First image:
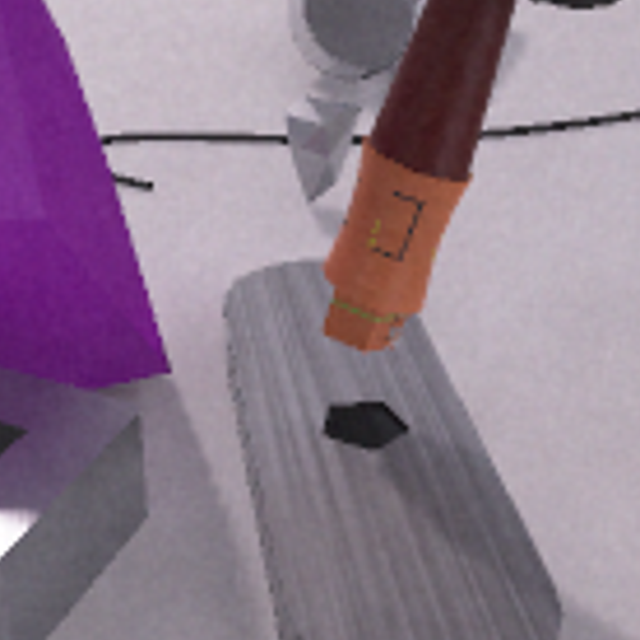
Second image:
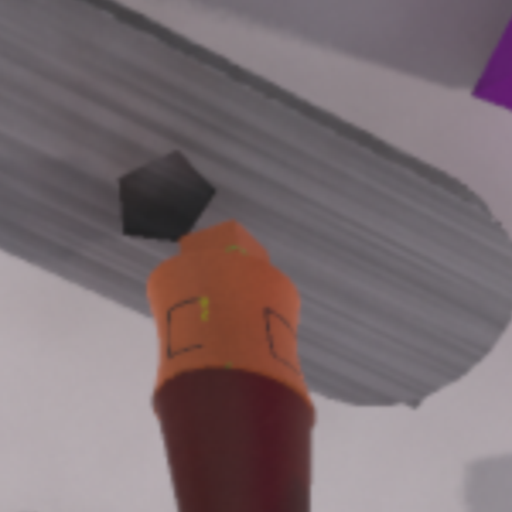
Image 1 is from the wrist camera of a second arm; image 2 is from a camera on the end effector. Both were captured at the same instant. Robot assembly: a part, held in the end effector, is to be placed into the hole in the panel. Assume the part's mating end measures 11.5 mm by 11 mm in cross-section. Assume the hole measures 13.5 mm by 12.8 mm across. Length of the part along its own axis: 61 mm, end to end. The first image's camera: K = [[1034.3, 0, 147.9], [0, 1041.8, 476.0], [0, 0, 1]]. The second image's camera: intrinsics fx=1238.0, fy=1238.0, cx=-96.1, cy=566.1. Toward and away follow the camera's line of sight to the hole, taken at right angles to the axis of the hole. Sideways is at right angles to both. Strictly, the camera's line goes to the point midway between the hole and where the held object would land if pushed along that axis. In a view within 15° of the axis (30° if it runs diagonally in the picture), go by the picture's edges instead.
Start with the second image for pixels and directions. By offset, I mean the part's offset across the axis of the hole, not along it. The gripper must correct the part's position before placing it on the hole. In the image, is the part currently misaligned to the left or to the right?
To the right
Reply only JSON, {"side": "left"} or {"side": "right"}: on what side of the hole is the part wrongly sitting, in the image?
{"side": "right"}
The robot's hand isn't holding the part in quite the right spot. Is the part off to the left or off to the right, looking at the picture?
It's off to the right.
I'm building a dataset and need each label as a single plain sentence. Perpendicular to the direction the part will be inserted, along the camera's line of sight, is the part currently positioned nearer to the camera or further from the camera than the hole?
It is positioned further from the camera.
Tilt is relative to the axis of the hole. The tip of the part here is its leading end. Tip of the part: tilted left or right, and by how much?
Right by 8.3°
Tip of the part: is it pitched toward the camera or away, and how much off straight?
Toward, 14.3°
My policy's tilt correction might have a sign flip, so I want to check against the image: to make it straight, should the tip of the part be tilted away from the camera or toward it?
The tip should be tilted away from the camera.
